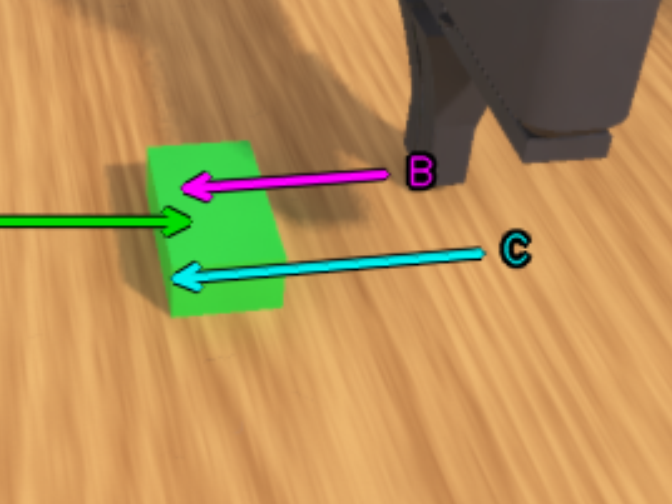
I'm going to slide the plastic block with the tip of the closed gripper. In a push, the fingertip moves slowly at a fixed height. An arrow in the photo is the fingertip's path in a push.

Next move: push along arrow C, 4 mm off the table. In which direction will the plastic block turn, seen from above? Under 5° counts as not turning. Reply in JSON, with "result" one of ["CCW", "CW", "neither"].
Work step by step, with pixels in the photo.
The push goes from (479, 253) to (177, 278).
In the photo, it goes mostly left.
The center of mass is at (212, 224). Projected to the push's height, it's at (211, 235).
The push's line passes below the center of mass.
Pushing left, below the center of mass, turns it clockwise.
Answer: {"result": "CW"}
